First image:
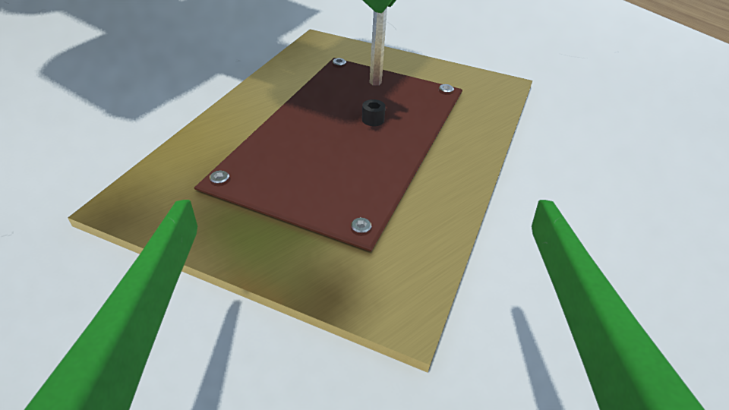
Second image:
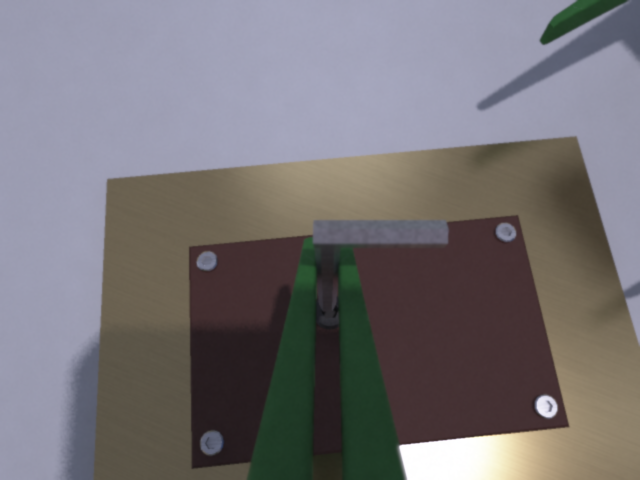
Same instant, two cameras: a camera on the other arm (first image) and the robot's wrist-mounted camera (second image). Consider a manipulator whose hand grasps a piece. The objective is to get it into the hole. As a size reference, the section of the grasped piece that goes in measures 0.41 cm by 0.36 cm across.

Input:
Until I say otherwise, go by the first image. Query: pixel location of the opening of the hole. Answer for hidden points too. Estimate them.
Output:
[374, 105]
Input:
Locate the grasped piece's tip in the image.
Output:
[375, 83]
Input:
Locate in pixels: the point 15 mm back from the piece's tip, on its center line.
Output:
[378, 41]
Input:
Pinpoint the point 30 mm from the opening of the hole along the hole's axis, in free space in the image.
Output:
[379, 20]
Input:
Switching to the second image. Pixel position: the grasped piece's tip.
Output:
[327, 304]
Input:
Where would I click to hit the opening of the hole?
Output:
[329, 310]
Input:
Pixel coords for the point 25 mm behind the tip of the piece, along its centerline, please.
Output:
[327, 277]
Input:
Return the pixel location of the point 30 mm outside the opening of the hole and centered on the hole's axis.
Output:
[330, 280]
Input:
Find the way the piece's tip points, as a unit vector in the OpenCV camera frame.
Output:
[0.00, 0.32, 0.95]
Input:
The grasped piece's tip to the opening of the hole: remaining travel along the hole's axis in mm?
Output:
8.2 mm
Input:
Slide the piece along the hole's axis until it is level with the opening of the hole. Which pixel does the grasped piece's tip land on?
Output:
[327, 311]
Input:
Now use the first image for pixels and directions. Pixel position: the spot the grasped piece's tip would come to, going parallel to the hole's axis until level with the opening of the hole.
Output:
[374, 104]
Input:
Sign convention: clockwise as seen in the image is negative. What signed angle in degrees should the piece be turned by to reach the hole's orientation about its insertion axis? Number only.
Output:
6
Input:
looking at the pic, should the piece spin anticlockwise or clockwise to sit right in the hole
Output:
anticlockwise
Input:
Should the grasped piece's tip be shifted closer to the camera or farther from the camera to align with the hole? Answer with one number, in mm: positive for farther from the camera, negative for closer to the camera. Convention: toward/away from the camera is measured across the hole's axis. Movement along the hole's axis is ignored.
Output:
-0.6
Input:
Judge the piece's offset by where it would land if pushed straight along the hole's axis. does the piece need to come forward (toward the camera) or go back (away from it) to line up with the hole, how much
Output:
forward, 0.6 mm
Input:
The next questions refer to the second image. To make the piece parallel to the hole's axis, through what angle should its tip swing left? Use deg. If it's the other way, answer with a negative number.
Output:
0
